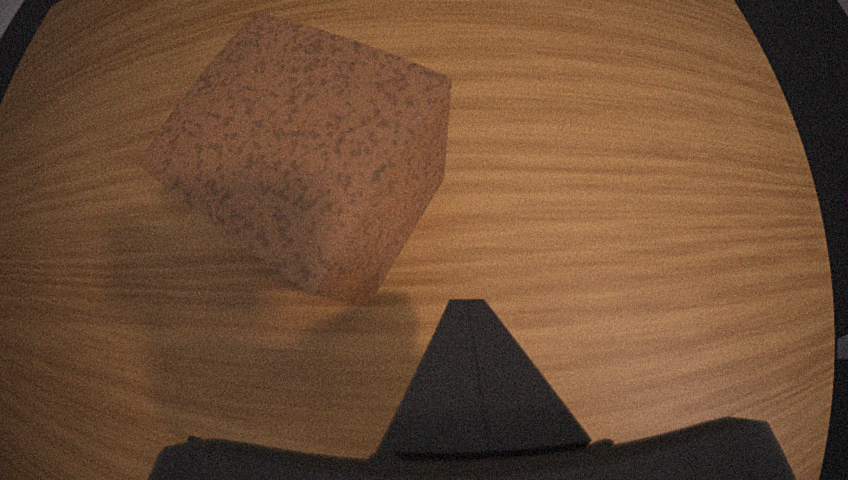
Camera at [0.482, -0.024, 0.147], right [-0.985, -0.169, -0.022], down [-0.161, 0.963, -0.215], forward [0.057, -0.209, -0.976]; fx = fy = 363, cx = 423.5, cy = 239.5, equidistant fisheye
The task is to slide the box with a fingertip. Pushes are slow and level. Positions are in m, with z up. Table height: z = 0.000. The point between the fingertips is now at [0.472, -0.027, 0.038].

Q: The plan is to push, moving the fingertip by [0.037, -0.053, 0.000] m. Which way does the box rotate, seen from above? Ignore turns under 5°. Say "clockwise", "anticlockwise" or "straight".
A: anticlockwise
